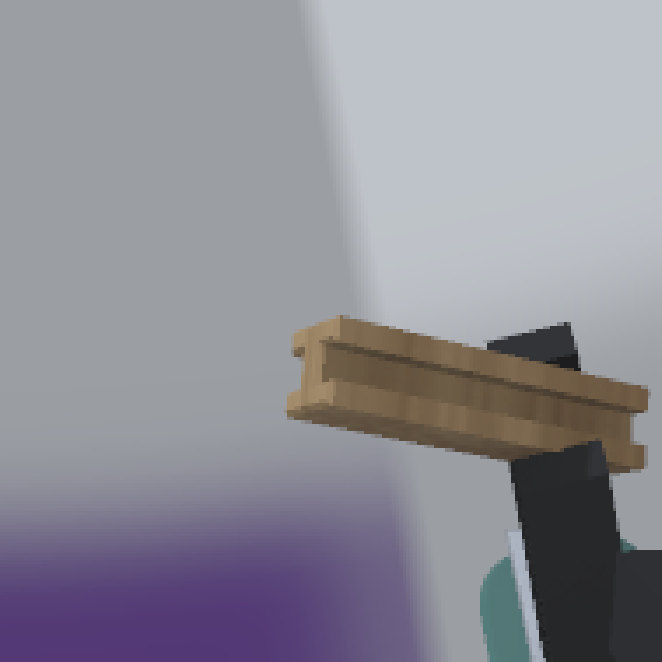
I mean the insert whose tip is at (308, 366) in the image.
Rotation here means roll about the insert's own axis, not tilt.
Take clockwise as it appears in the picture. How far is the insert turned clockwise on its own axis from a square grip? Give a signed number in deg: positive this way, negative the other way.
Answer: +25
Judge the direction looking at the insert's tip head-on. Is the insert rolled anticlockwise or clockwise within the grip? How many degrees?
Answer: 25° clockwise
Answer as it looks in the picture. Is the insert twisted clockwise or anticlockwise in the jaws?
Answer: clockwise
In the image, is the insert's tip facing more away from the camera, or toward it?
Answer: toward
